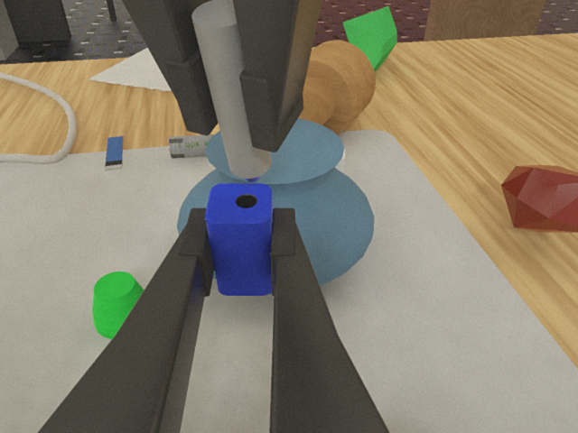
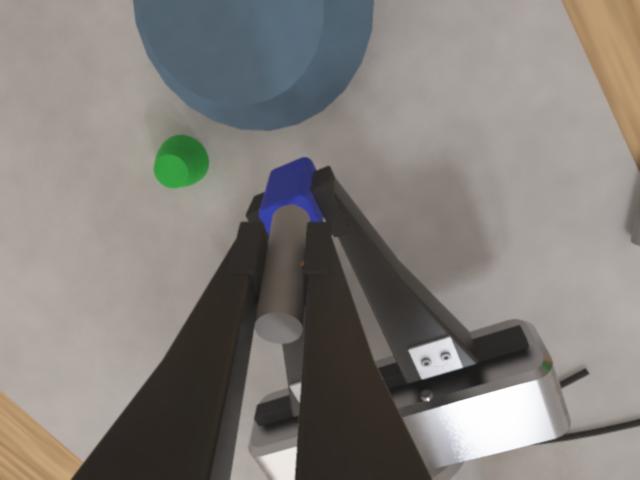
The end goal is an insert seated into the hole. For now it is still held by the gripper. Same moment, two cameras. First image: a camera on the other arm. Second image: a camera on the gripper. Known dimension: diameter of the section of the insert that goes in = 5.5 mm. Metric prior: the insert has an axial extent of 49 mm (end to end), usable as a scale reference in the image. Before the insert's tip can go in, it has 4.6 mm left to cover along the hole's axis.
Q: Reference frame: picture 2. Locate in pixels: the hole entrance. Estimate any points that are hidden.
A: (296, 220)
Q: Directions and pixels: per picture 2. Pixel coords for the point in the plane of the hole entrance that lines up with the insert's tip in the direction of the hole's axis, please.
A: (293, 204)
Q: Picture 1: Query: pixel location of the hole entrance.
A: (246, 200)
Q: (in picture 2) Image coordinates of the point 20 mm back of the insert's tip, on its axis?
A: (287, 251)
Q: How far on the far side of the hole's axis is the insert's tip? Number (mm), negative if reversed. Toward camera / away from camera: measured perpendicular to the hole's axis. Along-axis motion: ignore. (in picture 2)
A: -5.9
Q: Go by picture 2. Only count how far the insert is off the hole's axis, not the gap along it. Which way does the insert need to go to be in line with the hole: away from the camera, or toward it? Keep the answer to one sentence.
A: It needs to go away from the camera.
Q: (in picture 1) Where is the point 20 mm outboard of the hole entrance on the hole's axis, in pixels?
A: (241, 142)
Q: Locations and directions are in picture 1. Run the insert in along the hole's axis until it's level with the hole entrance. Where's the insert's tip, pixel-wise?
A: (253, 187)
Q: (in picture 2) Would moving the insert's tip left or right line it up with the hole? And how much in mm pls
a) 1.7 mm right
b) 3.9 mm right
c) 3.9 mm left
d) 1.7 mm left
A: a
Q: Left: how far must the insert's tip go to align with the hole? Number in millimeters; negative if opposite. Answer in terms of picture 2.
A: -1.7
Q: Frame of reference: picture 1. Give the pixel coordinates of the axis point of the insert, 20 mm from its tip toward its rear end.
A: (242, 122)
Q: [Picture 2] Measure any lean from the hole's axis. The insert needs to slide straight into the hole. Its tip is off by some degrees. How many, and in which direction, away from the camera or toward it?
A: 9 degrees, toward the camera.
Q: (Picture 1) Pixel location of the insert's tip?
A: (252, 175)
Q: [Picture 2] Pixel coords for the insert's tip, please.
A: (292, 210)
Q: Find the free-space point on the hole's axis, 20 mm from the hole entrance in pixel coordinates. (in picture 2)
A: (292, 251)
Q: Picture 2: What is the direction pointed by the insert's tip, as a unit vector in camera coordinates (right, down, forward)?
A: [0.03, -0.64, 0.76]
